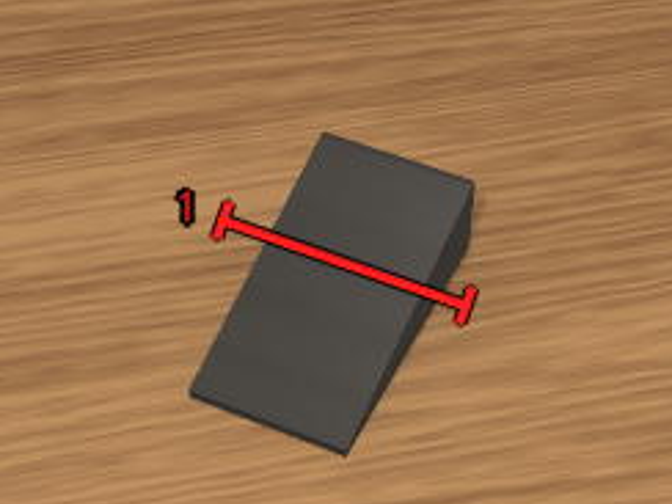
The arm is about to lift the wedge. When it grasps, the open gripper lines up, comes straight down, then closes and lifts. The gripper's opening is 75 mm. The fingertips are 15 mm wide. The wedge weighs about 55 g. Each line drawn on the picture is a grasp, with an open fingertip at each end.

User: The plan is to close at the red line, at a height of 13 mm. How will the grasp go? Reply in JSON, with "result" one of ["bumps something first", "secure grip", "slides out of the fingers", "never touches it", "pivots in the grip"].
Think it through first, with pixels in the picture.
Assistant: Open fingertips: (222, 220) and (465, 305)
Way in: clear.
The fingers overlap it by 7 mm from their tips.
Width at the pads: 47 mm
Once gripped, the pads press on it head-on.
Weight: about 55 g
Center of mass: (351, 270), 1 mm horizontally from the middle of where it's gripped
The pads can hold that.
Answer: {"result": "secure grip"}
